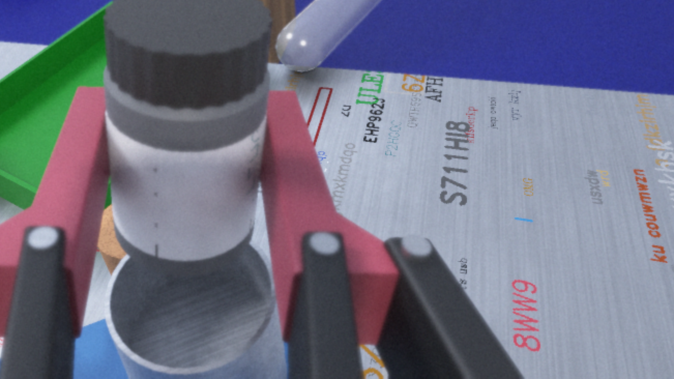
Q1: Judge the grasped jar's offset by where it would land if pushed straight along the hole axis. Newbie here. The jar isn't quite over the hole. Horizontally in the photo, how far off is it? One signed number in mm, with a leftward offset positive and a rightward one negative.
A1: -2.6 mm
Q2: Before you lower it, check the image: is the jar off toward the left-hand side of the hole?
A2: No
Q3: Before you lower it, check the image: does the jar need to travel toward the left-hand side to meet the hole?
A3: Yes
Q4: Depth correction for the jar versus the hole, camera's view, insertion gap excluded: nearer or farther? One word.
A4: nearer
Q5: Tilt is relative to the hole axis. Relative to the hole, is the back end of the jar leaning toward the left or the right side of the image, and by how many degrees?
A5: Toward the right side, 11 degrees
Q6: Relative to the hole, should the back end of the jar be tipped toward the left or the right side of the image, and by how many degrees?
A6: Toward the left side, 11 degrees
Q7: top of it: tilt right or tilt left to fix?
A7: left
